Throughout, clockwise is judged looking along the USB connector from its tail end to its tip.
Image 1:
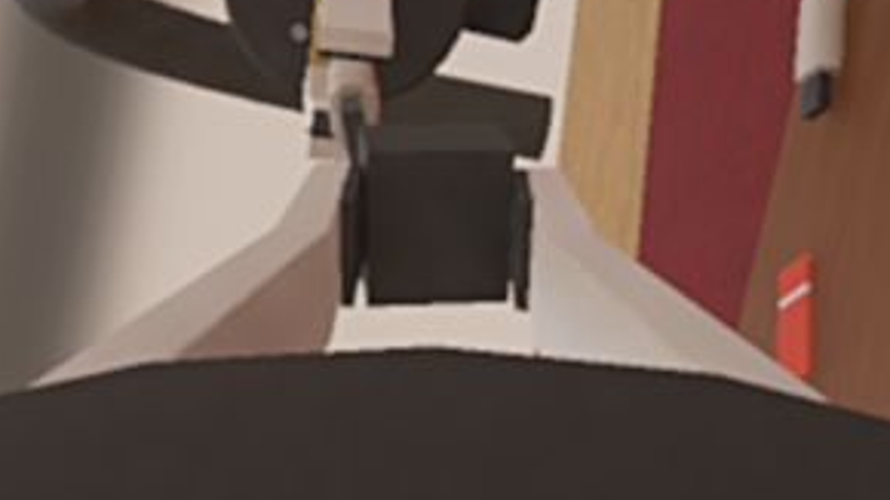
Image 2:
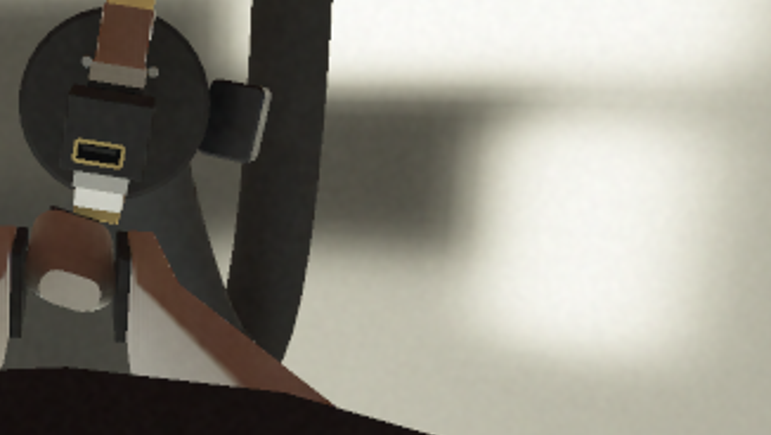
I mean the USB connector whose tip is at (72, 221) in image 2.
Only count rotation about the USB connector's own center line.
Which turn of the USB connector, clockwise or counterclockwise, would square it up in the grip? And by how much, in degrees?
counterclockwise, 16°
